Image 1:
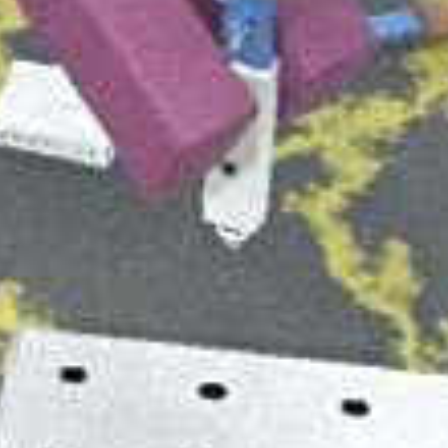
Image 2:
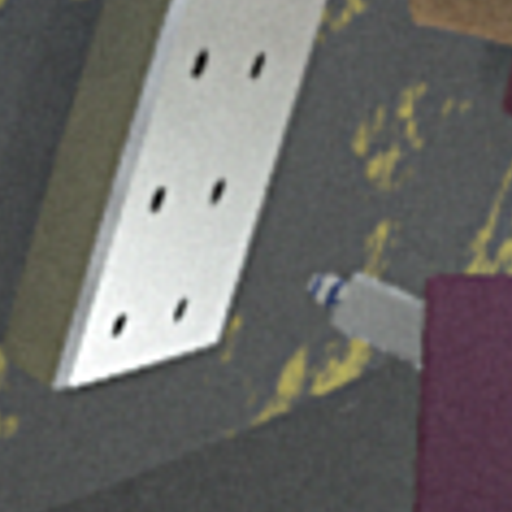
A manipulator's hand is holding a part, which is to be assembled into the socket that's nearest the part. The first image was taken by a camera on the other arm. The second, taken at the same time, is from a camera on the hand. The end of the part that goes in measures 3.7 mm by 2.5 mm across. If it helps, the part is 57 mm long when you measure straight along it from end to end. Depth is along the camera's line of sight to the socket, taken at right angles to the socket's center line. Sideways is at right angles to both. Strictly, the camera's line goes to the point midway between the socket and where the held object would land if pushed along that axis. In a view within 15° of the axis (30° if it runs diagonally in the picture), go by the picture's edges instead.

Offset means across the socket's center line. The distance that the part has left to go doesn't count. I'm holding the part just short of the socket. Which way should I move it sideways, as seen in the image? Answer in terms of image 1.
Left.

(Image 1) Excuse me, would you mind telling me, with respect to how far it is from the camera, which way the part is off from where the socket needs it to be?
Too far from the camera

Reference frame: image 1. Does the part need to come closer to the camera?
Yes.

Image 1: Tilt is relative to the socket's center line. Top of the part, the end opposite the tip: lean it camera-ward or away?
Camera-ward

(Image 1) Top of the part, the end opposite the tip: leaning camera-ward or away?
Away
